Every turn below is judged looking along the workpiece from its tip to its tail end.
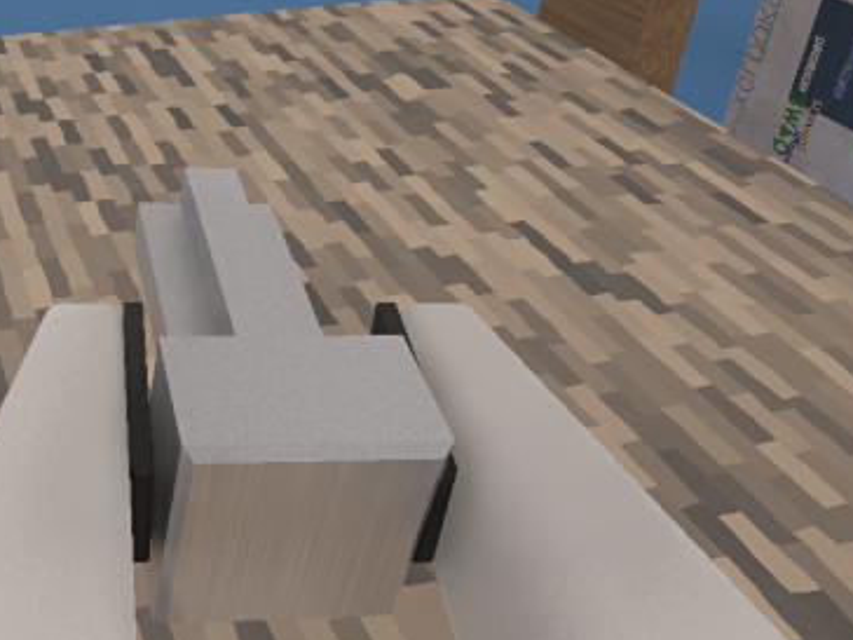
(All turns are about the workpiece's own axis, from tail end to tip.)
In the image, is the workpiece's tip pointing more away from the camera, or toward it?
Away
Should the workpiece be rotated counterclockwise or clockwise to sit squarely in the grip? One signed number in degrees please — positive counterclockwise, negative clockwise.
-4
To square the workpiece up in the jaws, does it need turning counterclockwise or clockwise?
Clockwise
